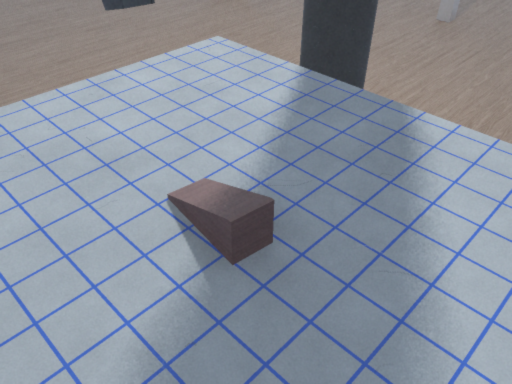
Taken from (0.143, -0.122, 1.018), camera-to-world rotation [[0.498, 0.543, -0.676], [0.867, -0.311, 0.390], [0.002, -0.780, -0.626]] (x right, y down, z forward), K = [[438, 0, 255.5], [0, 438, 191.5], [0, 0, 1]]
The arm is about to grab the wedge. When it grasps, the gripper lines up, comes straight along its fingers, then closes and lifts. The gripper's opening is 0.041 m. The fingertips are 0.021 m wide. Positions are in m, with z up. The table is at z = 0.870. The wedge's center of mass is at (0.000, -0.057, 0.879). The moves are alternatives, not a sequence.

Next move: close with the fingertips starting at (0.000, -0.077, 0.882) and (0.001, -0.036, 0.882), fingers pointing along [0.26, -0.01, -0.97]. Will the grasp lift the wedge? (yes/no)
yes

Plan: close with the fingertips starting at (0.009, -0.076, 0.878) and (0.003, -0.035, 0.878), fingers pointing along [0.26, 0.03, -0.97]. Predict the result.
It's held firmly, and lifts cleanly.

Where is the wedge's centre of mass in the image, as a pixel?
(225, 213)

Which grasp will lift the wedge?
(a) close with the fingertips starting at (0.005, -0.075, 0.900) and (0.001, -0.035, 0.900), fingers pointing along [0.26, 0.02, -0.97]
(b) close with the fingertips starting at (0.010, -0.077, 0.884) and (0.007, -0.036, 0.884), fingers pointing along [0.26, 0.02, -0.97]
(b)

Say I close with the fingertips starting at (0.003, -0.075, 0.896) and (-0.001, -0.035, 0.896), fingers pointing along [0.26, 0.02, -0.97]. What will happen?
The fingers miss it, and close on air.

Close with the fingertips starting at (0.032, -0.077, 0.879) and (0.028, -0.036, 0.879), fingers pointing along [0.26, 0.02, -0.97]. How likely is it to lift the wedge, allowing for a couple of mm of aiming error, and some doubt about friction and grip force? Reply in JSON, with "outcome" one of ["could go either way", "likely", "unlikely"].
{"outcome": "likely"}

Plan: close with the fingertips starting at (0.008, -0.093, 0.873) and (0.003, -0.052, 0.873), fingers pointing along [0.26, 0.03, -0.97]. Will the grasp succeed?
No

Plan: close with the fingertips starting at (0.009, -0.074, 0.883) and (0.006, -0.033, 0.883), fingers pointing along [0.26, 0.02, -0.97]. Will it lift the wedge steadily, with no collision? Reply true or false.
true

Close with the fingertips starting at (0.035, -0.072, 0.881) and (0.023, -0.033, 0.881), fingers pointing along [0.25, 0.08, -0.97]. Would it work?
Yes.
